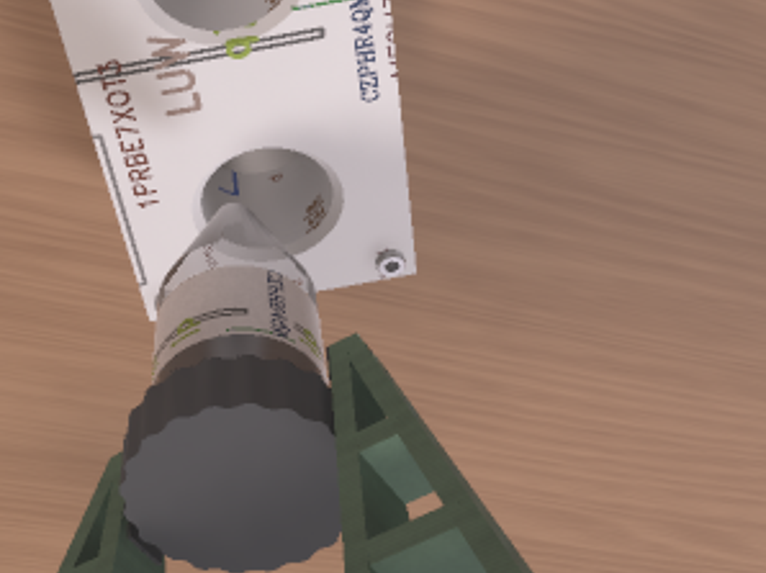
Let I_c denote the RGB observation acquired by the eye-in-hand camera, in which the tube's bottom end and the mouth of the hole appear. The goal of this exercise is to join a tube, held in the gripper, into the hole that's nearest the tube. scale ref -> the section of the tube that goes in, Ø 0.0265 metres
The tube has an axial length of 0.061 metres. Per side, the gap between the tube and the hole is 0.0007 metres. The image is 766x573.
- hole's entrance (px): (268, 206)
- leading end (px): (234, 216)
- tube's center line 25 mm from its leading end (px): (237, 308)
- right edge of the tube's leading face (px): (252, 214)
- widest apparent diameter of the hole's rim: 133 px
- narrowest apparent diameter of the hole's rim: 99 px
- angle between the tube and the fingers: 0°
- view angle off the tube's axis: 37°
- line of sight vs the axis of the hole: 43°
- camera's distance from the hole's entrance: 22.0 cm
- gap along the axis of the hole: 17.3 mm
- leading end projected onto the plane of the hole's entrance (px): (227, 158)
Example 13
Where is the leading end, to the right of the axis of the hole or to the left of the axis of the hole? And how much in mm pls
left, 6.9 mm
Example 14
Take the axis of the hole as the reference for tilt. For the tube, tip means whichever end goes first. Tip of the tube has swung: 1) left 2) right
2
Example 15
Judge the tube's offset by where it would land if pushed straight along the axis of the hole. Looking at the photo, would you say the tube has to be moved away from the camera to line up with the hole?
Yes
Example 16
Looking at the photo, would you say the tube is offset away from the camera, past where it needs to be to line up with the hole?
No
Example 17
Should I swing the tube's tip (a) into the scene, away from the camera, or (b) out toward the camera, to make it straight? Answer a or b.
b
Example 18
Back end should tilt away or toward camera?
away
